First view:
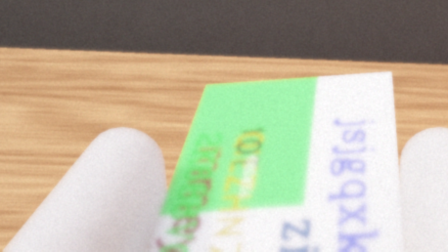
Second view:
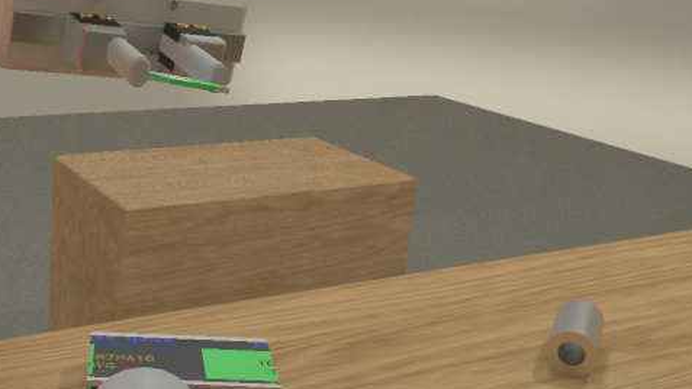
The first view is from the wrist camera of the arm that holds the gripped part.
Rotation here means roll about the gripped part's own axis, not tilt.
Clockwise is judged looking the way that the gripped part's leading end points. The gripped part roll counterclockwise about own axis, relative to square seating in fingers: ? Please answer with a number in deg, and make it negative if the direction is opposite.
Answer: 5

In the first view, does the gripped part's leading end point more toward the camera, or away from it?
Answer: away

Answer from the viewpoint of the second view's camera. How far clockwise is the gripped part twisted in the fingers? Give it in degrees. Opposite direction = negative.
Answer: 5

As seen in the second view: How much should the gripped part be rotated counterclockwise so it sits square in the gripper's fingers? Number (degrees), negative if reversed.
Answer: 5
